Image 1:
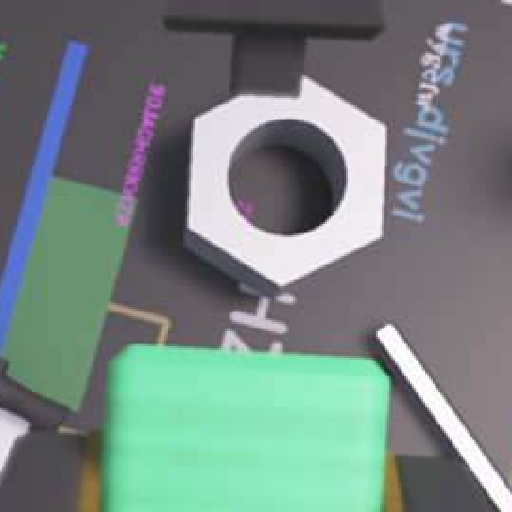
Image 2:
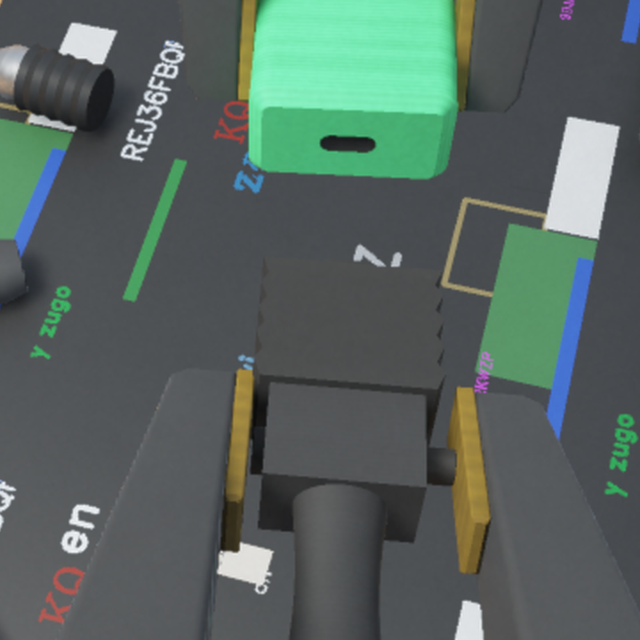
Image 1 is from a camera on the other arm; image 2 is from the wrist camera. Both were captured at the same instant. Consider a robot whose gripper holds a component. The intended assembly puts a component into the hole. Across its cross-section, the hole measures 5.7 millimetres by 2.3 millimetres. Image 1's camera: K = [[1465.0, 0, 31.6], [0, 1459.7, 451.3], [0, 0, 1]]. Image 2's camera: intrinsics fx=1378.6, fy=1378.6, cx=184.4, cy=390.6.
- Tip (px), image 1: x=264, y=96
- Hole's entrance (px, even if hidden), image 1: x=247, y=354
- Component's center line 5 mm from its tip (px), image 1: x=271, y=26
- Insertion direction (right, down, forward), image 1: [-0.06, 1.00, 0.03]
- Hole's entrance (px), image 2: x=347, y=144
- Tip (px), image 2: x=348, y=266
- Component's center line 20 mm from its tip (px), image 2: x=342, y=433
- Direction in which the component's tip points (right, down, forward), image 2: [0.10, -0.74, 0.66]
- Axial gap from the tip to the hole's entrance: 18.9 mm
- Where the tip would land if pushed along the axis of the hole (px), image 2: x=353, y=116
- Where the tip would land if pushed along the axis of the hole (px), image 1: x=247, y=352
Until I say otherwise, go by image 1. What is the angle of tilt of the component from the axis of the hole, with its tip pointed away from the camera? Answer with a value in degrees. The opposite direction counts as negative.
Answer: 9
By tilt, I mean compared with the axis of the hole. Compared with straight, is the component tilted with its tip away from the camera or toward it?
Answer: It's tilted with its tip away from the camera.
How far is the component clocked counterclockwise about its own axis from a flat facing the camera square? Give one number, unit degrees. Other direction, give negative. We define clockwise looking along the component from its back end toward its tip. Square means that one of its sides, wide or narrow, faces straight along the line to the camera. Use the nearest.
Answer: 2
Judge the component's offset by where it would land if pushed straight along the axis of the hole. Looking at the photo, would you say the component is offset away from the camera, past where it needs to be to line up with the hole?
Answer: No
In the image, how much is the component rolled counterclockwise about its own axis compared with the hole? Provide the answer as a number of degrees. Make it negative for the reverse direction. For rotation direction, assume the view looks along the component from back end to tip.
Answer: -2
